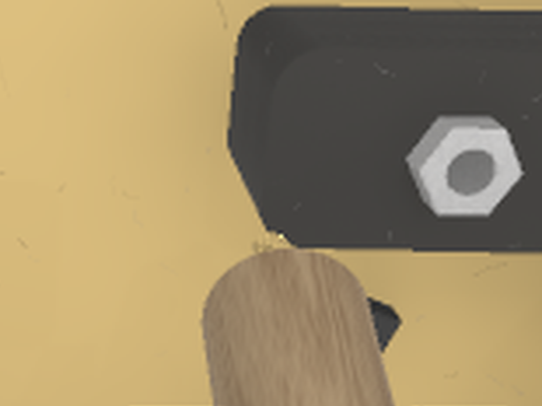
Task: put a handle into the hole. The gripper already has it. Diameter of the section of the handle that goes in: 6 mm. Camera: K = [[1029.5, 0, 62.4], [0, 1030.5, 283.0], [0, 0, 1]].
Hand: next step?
Tilt the handle's tail end 5° right and 5° toward the top of the picture, pivoting on its tip. Shift the handle 30.1 mm right and 11.4 mm toward the top of the picture. Then slide it straight in.
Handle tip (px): [270, 249]
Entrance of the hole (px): [471, 173]
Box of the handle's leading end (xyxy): [251, 232, 289, 265]
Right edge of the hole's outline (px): [495, 173]
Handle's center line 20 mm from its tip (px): [284, 317]
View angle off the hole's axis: 29°
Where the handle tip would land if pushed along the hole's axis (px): [267, 243]
